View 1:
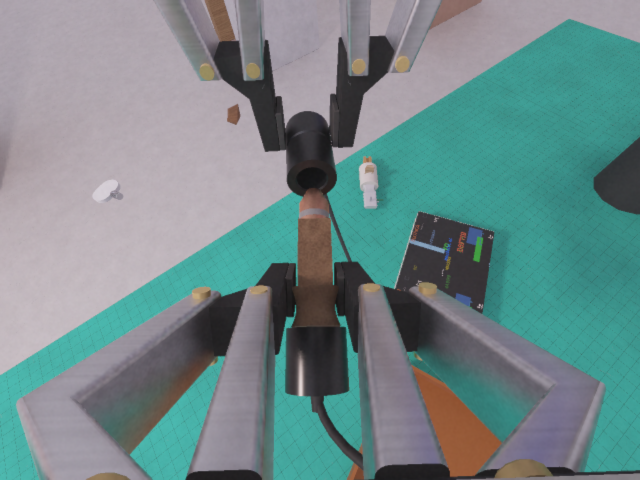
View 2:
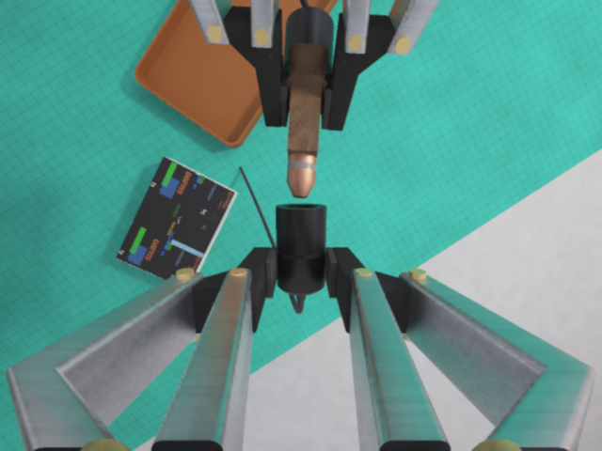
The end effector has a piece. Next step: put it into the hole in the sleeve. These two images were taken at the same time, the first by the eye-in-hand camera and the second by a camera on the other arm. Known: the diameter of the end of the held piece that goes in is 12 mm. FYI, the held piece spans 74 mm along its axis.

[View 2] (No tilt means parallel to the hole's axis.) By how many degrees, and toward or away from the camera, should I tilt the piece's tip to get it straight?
15 degrees, away from the camera.

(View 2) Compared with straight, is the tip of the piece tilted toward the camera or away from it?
The tip is tilted 15° toward the camera.

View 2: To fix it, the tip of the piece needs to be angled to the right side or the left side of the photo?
It needs to be angled to the right side.

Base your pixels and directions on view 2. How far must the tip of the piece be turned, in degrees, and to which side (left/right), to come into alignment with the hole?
3 degrees, right

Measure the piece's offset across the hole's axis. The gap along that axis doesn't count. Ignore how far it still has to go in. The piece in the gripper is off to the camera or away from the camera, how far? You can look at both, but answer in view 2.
Away from the camera, 3.3 mm.

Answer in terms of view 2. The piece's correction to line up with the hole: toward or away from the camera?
Toward
